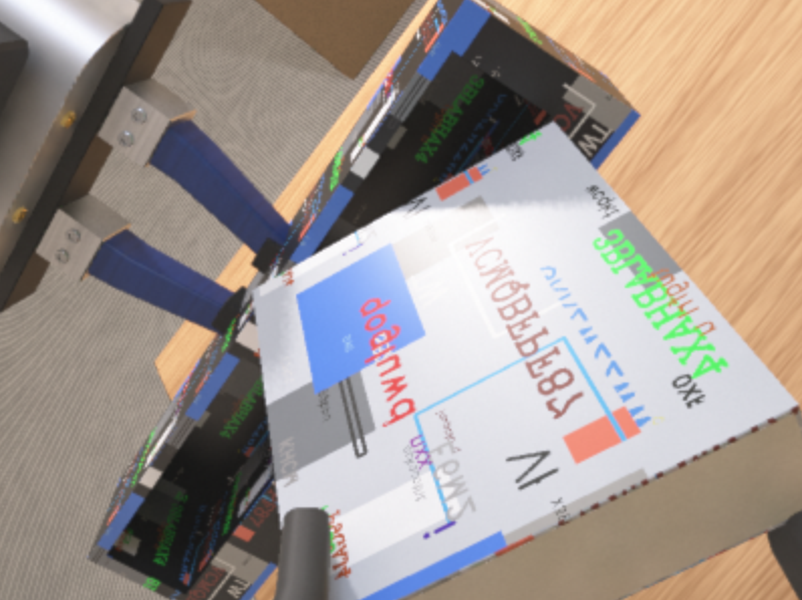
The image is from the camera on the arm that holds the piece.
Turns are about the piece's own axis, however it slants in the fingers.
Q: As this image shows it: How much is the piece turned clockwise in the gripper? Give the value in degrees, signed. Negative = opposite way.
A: -27
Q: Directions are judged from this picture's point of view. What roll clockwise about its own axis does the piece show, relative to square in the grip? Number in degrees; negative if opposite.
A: -27
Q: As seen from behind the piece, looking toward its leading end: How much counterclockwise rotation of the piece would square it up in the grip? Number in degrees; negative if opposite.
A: -27
